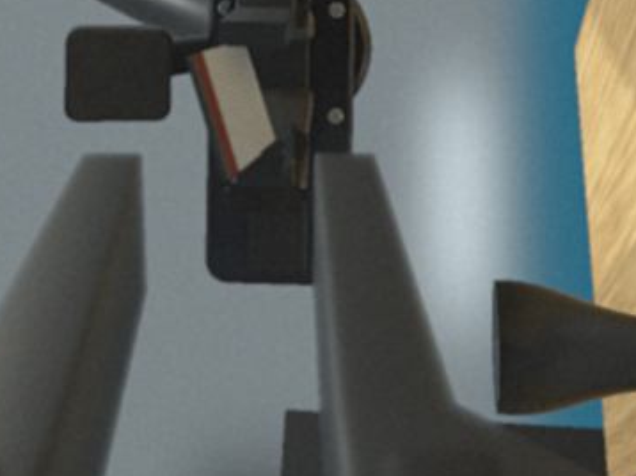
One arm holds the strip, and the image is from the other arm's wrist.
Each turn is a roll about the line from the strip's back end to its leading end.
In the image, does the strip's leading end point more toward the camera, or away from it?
Toward
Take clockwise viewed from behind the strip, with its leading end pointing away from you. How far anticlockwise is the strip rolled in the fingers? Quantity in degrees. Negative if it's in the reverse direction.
-18.6
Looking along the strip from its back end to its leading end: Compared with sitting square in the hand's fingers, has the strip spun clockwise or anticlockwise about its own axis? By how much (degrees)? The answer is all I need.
Clockwise, 18.6°
